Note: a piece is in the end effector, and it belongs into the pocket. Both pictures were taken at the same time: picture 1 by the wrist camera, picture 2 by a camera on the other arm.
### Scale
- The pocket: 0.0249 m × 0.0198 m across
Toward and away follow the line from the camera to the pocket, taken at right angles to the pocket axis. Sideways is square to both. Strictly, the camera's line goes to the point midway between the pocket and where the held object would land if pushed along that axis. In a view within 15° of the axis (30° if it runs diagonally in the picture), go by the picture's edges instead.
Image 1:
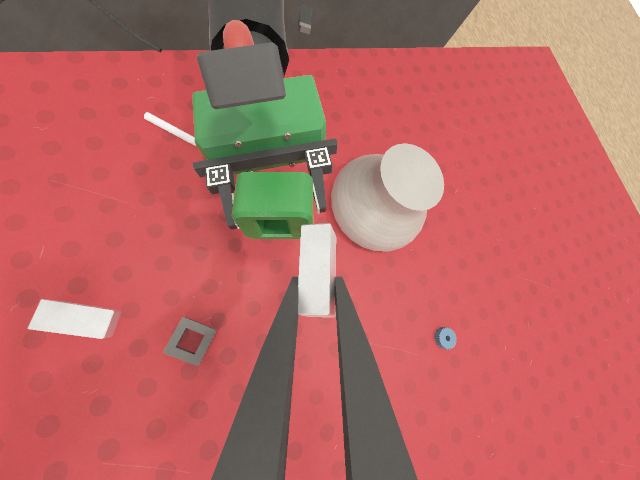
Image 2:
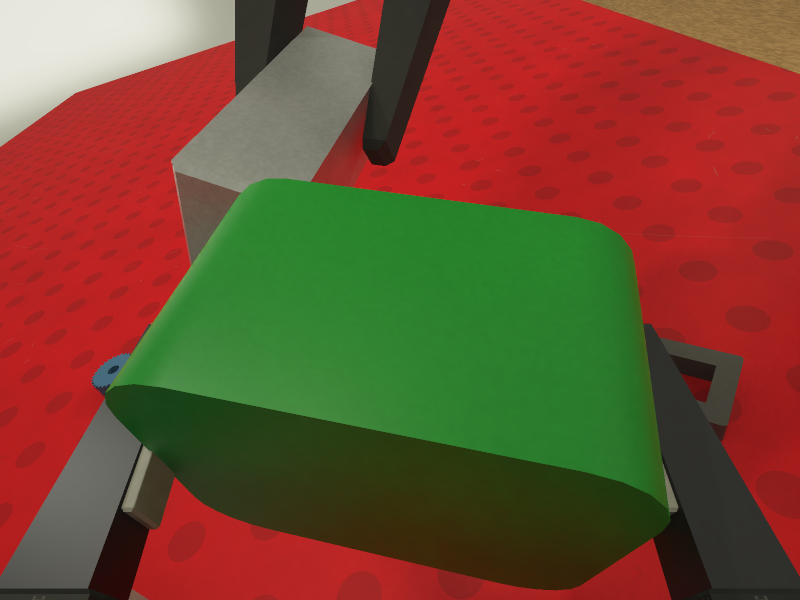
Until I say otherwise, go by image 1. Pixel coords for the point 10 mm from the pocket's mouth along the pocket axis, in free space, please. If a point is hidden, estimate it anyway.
(272, 243)
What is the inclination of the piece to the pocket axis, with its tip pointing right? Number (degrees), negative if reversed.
1
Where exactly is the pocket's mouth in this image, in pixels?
(273, 229)
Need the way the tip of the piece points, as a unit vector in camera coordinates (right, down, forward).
[0.03, -0.95, 0.33]
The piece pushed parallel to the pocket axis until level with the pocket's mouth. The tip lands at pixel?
(319, 227)
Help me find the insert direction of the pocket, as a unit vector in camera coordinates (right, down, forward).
[0.00, -0.93, 0.36]
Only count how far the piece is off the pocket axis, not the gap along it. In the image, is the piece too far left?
No
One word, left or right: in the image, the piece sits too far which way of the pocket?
right
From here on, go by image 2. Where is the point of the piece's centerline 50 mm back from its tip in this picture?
(337, 99)
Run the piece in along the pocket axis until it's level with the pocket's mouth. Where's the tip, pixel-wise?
(230, 254)
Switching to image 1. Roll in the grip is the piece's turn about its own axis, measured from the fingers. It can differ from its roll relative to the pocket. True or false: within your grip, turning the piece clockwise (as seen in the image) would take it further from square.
False
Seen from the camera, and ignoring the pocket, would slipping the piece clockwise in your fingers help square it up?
Yes
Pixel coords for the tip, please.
(319, 230)
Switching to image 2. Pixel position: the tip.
(236, 245)
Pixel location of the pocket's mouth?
(428, 301)
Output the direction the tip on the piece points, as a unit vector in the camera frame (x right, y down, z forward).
[-0.23, 0.72, -0.65]
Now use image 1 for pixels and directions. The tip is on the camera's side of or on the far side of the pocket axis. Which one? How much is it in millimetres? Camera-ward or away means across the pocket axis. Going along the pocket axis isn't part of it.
Camera's side, 6.4 mm
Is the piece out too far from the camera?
No
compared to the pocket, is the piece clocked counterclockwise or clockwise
counterclockwise
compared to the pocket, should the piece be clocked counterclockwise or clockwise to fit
clockwise
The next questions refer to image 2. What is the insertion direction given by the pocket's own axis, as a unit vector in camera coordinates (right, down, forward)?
[-0.21, 0.75, -0.63]
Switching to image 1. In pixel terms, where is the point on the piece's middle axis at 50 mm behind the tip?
(317, 308)
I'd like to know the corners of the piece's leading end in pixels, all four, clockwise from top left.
(303, 224), (329, 223), (334, 235), (311, 236)
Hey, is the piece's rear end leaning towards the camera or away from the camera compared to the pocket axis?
Away
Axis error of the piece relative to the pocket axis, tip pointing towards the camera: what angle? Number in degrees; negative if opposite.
2
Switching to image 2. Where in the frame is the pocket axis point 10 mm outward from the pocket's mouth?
(438, 254)
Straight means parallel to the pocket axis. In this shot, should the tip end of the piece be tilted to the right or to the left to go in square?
It should be tilted to the right.
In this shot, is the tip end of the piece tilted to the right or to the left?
It's tilted to the left.
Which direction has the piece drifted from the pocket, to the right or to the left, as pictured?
It has drifted to the left.
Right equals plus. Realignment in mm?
29.9 mm
